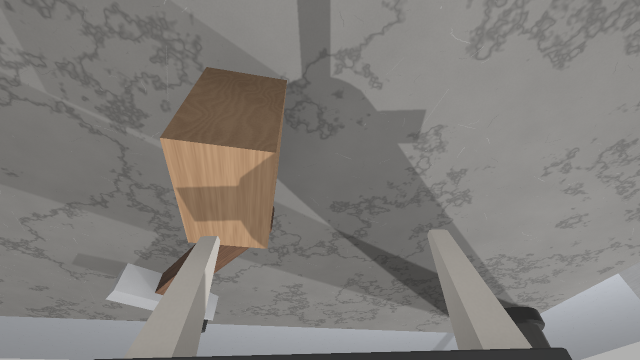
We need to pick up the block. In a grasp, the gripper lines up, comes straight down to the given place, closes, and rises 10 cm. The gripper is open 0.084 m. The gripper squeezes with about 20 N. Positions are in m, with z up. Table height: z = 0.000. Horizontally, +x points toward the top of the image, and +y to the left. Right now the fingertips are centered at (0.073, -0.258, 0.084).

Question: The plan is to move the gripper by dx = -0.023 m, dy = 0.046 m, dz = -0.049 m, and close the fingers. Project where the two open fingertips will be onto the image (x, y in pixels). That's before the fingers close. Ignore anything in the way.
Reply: (171, 188) and (314, 184)

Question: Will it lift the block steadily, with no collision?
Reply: Yes.

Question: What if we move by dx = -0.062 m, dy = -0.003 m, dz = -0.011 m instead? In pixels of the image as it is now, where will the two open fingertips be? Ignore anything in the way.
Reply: (256, 281) and (399, 278)

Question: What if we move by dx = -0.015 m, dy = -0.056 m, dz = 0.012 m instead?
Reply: (358, 281) and (563, 275)

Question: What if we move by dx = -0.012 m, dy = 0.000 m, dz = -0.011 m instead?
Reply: (231, 231) and (414, 226)

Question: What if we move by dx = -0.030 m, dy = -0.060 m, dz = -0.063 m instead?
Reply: (349, 179) and (480, 175)

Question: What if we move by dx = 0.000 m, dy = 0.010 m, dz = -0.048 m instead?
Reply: (222, 160) and (383, 155)

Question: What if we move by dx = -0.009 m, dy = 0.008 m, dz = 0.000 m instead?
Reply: (206, 250) and (404, 245)

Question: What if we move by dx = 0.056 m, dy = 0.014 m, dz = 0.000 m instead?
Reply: (111, 118) and (434, 108)

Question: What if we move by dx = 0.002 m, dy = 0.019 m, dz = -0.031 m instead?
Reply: (194, 181) and (371, 176)
